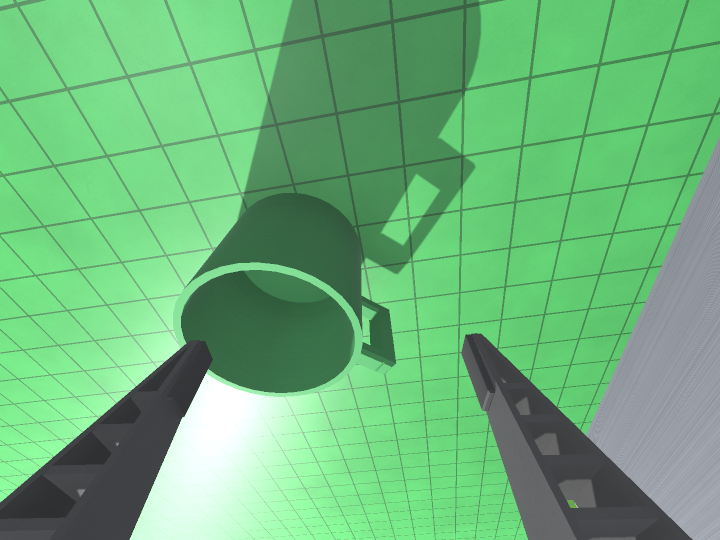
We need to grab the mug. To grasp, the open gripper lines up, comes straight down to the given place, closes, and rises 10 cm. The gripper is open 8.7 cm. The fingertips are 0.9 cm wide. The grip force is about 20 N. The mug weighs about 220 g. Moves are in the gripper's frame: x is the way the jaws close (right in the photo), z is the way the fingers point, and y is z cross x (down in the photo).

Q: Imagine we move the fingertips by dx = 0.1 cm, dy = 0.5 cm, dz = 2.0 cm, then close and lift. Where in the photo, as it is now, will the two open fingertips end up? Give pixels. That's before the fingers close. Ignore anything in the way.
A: (236, 320) and (450, 314)

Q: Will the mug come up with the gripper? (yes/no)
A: no
